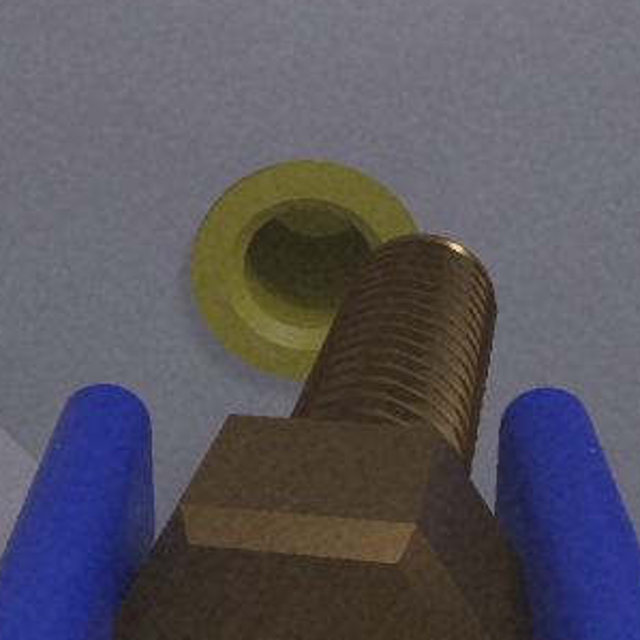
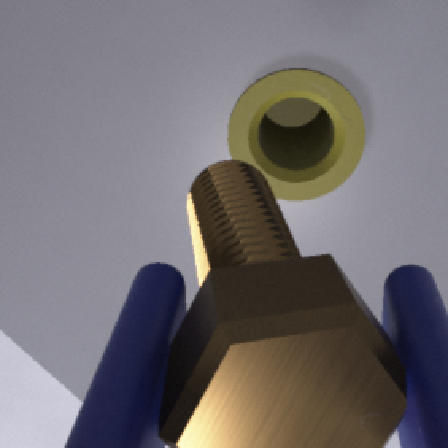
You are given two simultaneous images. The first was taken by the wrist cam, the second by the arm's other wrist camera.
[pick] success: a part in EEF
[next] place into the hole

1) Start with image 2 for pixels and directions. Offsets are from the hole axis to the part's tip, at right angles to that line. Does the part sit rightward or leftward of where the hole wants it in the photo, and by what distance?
Leftward, 13 mm
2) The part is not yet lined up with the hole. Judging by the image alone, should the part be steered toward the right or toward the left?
Toward the right
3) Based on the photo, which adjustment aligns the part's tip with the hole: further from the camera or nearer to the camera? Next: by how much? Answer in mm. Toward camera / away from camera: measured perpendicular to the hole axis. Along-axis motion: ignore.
Nearer, 6 mm
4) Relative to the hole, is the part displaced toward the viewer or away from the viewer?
Away from the viewer
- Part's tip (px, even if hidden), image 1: (424, 298)
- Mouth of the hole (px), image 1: (308, 275)
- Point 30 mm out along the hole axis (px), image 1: (295, 397)
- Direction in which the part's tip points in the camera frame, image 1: [0.20, -0.29, 0.94]
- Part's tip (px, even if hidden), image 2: (229, 197)
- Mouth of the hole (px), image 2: (296, 137)
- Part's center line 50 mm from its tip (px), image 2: (279, 363)
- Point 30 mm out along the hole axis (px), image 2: (303, 194)
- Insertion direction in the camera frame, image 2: [-0.02, -0.30, 0.95]
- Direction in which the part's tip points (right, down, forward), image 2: [-0.20, -0.29, 0.94]
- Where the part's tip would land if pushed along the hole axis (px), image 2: (234, 162)
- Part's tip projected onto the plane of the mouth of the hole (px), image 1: (416, 234)
